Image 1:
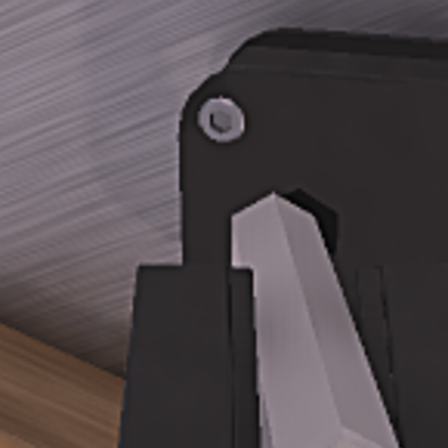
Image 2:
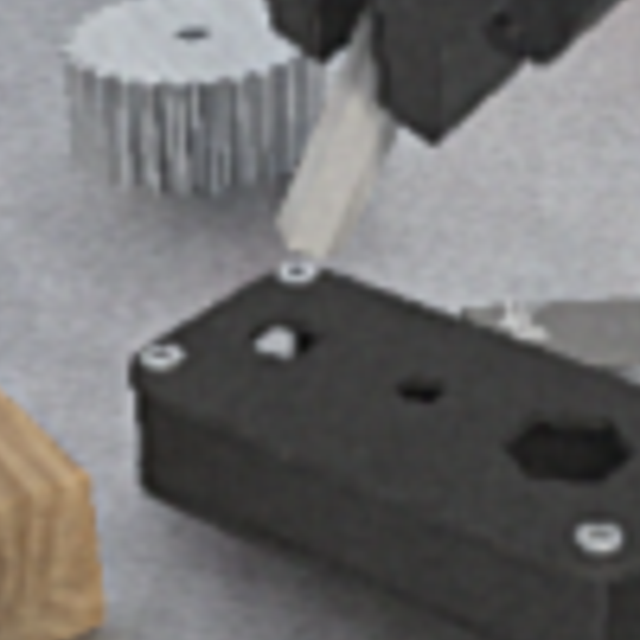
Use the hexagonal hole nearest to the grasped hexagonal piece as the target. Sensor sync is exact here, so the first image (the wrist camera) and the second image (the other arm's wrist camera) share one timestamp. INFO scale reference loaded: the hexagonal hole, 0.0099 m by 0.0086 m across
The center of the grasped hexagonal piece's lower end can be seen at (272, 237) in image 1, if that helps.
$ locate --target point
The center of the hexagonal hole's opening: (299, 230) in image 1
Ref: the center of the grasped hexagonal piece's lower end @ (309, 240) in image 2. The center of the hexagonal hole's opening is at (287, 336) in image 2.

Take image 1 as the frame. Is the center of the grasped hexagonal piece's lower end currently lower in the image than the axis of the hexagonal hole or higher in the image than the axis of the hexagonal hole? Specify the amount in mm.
higher, 4 mm

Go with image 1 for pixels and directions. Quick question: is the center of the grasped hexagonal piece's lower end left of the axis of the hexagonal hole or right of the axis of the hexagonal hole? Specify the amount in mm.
0 mm

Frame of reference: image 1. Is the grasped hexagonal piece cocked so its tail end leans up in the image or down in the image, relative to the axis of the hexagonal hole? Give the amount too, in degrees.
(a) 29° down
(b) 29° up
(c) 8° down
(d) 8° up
d

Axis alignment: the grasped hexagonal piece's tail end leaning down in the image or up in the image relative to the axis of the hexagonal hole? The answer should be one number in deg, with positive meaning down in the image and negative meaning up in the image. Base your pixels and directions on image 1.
-8

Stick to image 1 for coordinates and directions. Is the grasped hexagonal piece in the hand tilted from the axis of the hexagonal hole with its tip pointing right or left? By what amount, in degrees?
left, 20°

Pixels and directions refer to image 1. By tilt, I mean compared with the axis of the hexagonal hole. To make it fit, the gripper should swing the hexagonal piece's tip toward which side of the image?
Right
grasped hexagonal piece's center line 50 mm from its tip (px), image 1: (322, 431)
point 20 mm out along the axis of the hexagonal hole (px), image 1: (245, 309)
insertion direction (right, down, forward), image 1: [0.34, -0.36, 0.87]
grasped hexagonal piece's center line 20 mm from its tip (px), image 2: (364, 111)
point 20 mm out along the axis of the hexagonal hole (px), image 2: (282, 196)
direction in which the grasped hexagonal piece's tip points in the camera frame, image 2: [-0.34, 0.62, 0.71]
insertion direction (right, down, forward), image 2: [0.01, 0.74, 0.68]
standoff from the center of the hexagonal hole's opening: 12 mm
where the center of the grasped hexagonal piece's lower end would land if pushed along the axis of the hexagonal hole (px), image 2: (311, 323)
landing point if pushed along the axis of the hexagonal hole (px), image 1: (303, 193)

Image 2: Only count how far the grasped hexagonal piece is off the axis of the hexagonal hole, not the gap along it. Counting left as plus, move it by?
3 mm

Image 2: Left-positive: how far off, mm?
-3 mm
